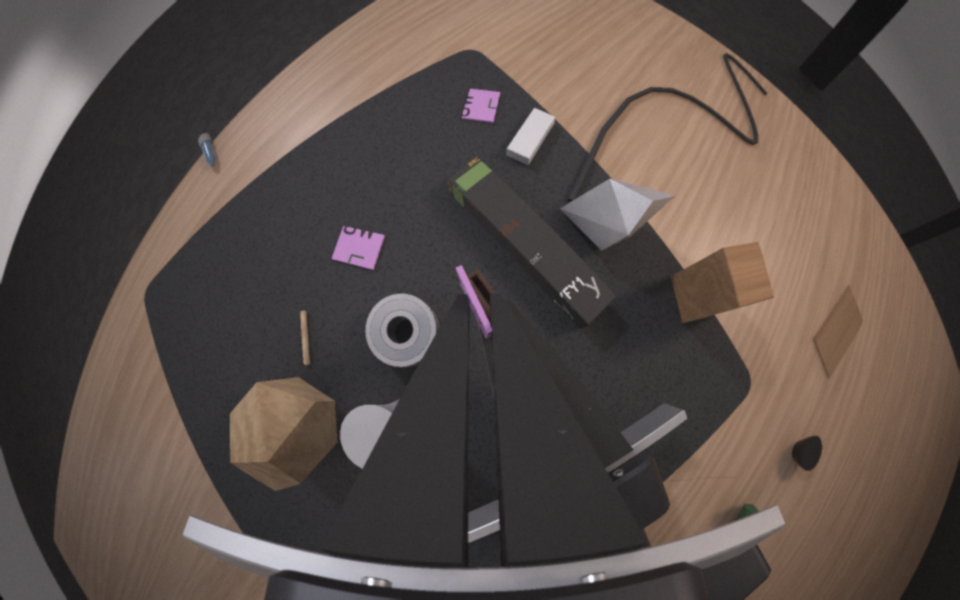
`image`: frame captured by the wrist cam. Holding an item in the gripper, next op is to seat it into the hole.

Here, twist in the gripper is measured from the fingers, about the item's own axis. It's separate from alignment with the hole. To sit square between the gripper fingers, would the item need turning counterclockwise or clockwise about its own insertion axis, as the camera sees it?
Clockwise

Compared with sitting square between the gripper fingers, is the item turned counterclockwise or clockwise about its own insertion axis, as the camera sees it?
Counterclockwise
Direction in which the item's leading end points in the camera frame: [-0.02, 0.17, 0.99]
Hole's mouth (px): (490, 300)
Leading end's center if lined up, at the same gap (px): (490, 300)
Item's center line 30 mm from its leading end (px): (474, 299)

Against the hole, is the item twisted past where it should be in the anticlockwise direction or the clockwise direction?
clockwise

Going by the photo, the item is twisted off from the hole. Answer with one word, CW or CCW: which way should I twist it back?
CCW

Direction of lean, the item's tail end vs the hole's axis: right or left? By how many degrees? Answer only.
0.0°
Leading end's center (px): (475, 311)
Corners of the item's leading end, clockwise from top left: (461, 286), (465, 284), (490, 336), (485, 338)
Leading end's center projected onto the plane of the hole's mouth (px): (475, 311)

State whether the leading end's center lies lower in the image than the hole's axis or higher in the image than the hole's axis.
Lower
